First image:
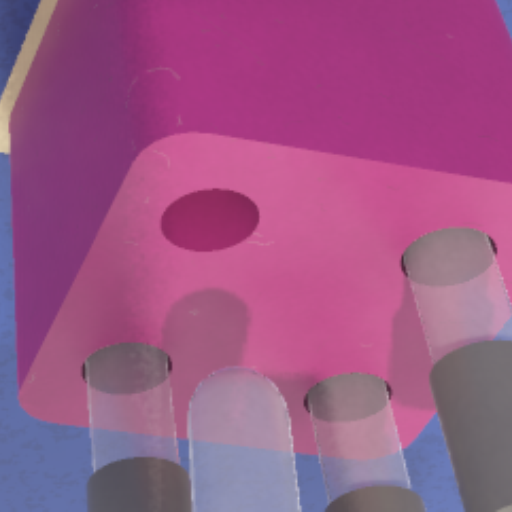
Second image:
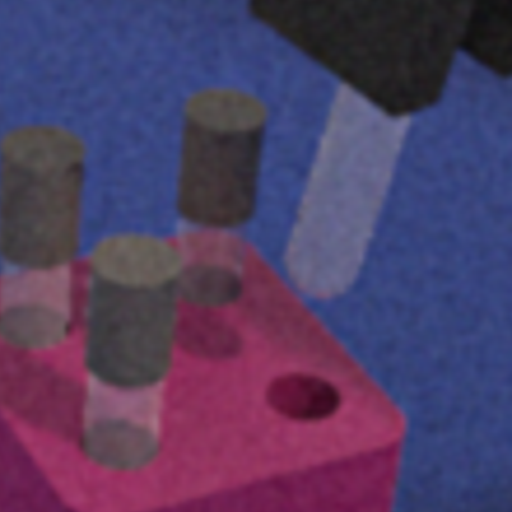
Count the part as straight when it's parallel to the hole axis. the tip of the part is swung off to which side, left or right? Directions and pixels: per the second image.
left
